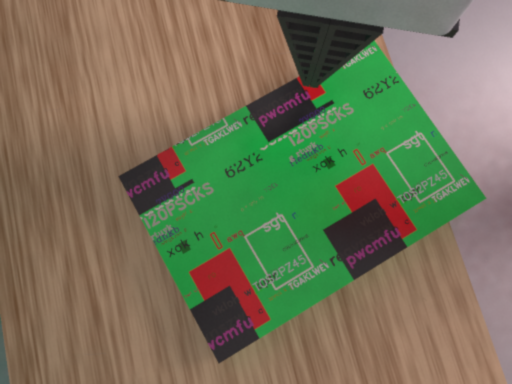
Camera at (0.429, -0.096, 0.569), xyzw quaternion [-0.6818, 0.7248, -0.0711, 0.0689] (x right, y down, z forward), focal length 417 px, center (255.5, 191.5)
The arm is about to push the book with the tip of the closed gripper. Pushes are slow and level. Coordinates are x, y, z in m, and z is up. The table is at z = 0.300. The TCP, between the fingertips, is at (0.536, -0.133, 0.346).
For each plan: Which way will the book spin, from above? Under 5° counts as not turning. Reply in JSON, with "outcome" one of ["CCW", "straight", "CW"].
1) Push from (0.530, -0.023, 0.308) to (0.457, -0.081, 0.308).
{"outcome": "CCW"}
